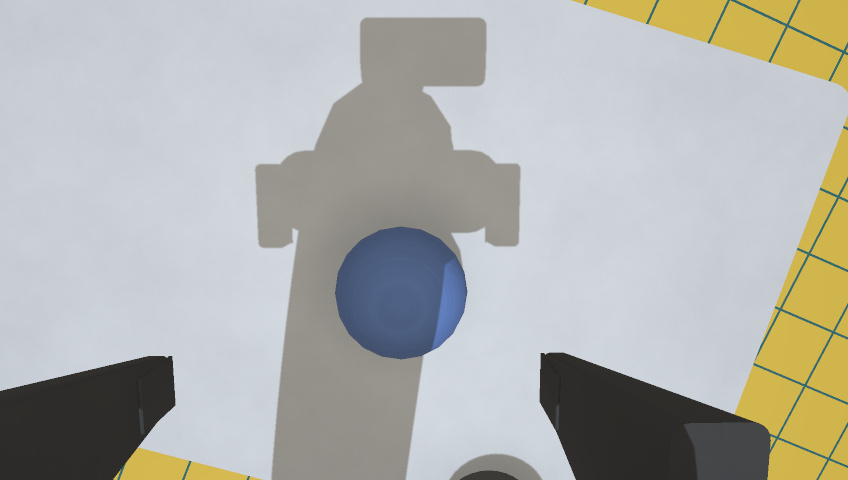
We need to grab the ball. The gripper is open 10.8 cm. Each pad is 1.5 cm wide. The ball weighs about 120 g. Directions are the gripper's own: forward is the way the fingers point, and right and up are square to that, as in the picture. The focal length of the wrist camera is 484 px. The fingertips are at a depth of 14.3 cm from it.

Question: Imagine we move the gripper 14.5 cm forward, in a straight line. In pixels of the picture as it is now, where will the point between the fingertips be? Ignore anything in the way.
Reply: (387, 280)

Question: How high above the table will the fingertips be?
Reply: 1.6 cm

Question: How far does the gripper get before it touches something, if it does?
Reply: All the way
